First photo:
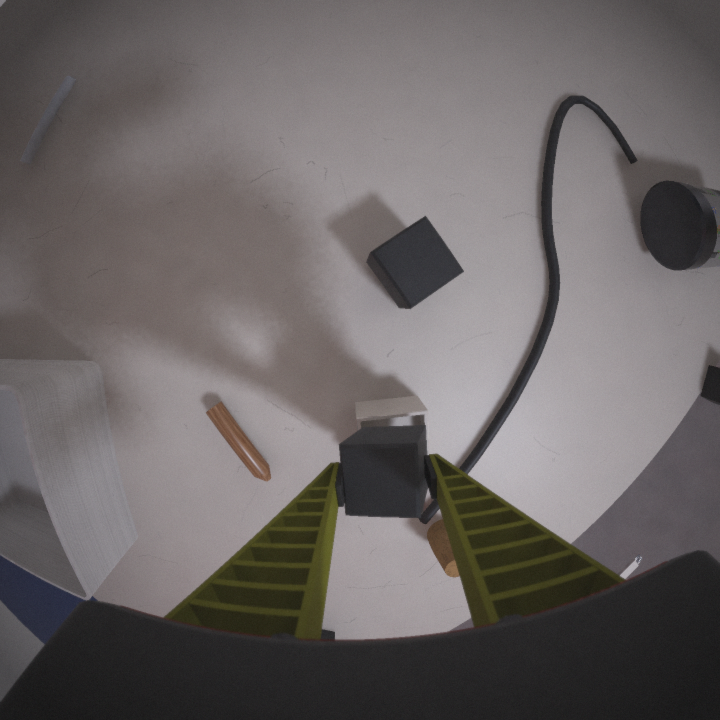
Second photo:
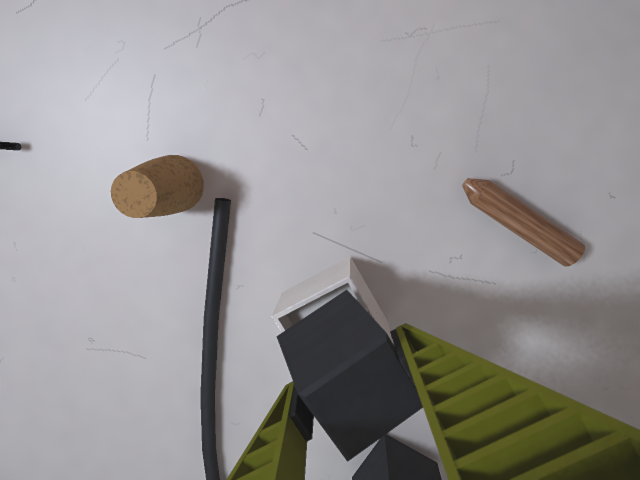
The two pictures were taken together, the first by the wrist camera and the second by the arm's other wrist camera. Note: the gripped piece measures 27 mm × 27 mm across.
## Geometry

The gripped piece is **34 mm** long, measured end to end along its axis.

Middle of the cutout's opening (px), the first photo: x=394, y=447
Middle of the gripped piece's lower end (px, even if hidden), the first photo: x=396, y=456
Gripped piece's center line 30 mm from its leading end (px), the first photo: x=381, y=479
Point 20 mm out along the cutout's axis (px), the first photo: x=401, y=467
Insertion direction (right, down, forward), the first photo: [-0.04, -0.18, 0.98]
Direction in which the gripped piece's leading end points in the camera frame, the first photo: [0.27, -0.02, 0.96]
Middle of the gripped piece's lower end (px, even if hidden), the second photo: x=330, y=341
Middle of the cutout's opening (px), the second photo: x=332, y=334
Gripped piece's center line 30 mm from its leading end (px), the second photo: x=363, y=393
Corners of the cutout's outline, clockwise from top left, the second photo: x=277, y=318, x=347, y=282, x=387, y=349, x=317, y=382
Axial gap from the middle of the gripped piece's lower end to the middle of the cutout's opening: 7.3 mm
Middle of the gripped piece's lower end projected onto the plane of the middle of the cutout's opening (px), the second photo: x=331, y=331
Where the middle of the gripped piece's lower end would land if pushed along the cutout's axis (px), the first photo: x=394, y=449
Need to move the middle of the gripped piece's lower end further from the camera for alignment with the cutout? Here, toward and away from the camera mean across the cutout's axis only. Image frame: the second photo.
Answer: Yes
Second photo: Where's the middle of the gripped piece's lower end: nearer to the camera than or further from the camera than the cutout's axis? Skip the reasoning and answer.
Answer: Nearer
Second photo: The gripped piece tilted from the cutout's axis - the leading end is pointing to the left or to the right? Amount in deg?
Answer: Left, 20 degrees
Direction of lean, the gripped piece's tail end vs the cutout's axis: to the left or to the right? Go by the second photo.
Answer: Right
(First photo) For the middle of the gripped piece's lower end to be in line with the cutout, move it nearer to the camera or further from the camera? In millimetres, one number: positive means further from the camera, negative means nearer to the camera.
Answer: -0.8
